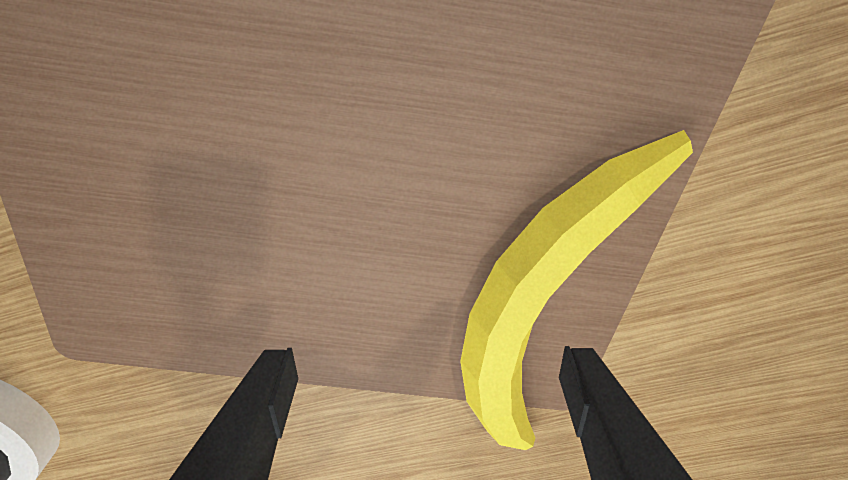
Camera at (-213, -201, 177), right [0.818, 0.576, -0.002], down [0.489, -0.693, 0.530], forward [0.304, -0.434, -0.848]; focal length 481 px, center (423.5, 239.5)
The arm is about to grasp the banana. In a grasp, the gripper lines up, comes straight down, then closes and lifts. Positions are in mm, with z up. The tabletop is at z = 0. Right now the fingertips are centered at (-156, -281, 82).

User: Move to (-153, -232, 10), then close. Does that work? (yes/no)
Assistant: no

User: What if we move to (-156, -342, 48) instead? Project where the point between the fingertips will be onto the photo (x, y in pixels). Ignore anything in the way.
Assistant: (336, 388)

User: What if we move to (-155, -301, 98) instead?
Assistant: (387, 450)

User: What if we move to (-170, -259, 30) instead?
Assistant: (430, 192)

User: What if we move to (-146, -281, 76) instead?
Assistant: (453, 357)

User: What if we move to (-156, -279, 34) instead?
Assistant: (430, 258)

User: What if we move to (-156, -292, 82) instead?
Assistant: (405, 384)

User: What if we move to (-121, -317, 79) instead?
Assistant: (449, 460)
